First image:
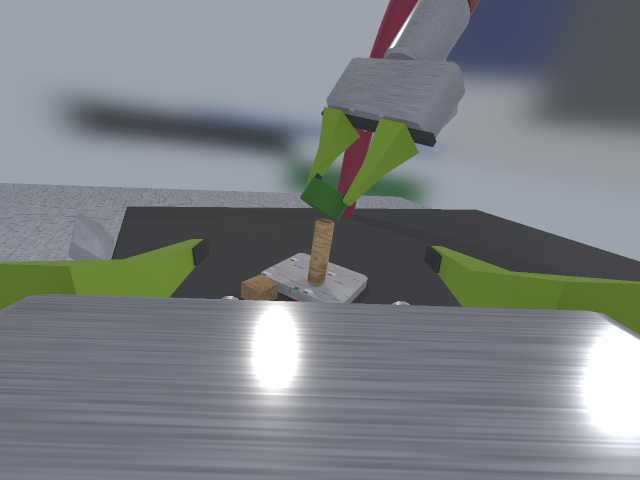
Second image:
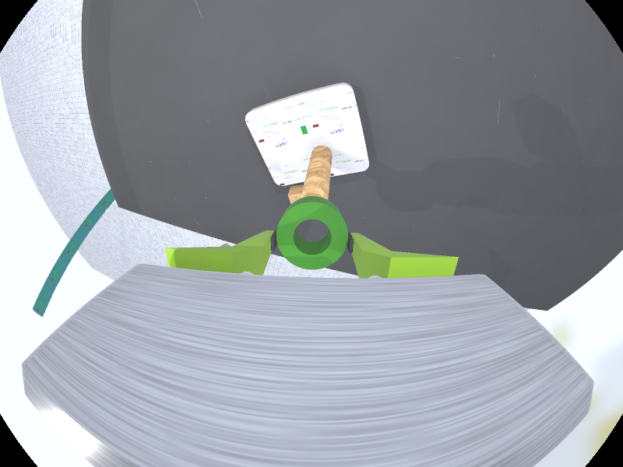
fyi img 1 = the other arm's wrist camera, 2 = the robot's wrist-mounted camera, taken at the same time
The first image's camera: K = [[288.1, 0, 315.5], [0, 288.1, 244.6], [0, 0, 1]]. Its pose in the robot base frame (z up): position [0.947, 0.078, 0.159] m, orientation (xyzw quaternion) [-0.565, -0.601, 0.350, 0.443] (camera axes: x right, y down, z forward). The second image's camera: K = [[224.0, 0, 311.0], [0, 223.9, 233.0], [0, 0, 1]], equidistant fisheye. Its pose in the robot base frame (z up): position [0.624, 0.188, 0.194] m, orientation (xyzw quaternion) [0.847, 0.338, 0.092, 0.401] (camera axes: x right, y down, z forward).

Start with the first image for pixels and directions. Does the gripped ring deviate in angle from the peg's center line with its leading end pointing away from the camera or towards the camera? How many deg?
18.9° towards

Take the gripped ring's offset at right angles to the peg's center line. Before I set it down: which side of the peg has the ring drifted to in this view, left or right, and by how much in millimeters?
Left, 8.1 millimeters

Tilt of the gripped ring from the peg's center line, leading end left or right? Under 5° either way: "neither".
left

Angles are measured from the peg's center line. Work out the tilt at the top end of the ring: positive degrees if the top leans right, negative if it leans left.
+24.2°

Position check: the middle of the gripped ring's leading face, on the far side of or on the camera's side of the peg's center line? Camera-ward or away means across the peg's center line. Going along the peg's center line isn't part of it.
camera's side
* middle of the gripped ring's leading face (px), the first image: (318, 209)
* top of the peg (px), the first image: (325, 220)
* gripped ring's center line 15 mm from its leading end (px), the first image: (327, 196)
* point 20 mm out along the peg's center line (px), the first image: (328, 200)
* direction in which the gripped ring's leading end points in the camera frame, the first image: [-0.54, 0.84, 0.04]
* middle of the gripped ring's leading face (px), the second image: (312, 226)
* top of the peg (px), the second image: (314, 201)
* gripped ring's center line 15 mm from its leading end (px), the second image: (312, 234)
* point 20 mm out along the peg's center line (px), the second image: (310, 222)
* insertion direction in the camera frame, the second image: [0.12, -0.74, 0.66]
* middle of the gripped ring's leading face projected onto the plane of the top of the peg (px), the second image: (314, 214)
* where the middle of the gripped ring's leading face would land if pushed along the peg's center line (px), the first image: (316, 222)

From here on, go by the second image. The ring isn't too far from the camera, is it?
Yes, it is.
